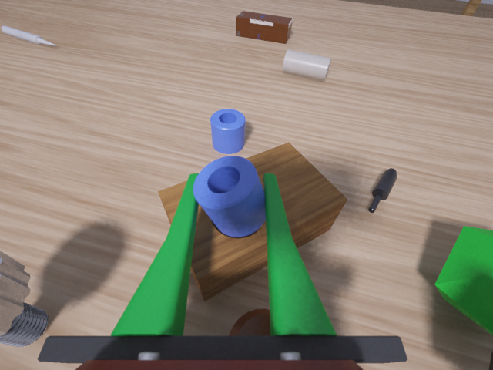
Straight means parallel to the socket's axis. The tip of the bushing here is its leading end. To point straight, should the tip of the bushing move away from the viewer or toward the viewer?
toward

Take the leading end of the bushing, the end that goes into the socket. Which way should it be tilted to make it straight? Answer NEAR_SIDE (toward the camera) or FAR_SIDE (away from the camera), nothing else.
NEAR_SIDE

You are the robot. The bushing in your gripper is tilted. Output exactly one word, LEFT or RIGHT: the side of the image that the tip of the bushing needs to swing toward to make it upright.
LEFT

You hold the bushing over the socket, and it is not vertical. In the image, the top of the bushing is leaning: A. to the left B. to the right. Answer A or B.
A

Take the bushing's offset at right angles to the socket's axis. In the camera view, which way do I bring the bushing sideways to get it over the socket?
To the left

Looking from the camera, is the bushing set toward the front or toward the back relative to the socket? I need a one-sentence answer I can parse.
It is set toward the front.

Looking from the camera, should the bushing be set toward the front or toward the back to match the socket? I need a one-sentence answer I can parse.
It should be set toward the back.
